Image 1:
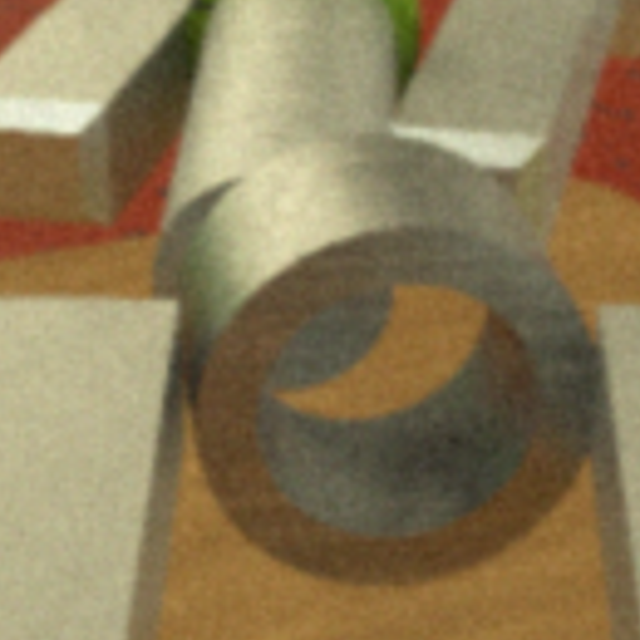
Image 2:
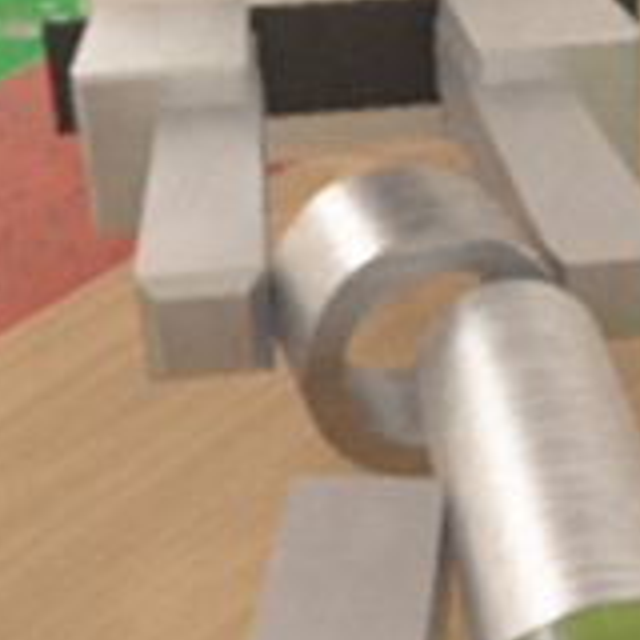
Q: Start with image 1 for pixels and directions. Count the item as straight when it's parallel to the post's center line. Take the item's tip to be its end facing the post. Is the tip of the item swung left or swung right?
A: It's swung left.
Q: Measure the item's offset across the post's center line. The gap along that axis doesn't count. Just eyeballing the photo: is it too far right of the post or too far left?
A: It's too far right.
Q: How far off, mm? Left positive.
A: -6.5 mm
